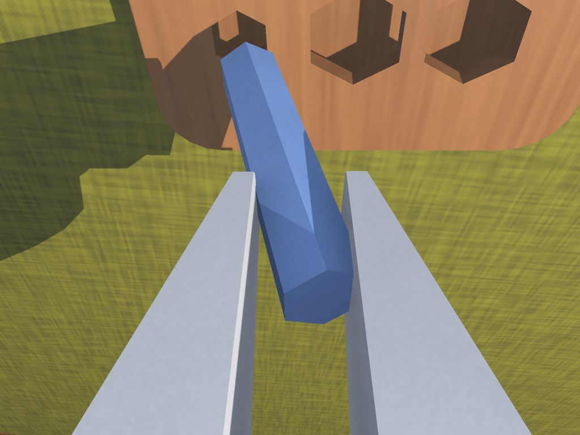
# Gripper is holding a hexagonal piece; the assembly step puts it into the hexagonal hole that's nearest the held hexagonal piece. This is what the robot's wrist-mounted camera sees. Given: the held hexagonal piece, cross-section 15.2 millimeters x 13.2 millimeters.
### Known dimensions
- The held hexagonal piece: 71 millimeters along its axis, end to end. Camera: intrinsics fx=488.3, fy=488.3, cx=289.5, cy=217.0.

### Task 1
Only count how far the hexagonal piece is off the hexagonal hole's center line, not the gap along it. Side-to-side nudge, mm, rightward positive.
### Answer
-3.5 mm
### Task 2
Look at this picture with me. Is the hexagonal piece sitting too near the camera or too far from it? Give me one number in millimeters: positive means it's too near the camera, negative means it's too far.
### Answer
+4.2 mm
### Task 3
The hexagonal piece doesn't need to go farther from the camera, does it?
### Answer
Yes, it does.
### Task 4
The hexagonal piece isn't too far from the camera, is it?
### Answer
No, it isn't.
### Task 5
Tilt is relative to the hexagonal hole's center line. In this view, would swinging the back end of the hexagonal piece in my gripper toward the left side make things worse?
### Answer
No
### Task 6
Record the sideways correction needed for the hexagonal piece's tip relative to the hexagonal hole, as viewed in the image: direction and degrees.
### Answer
Right, 14°
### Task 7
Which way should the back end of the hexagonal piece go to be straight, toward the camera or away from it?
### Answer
Away from the camera, by 6°.
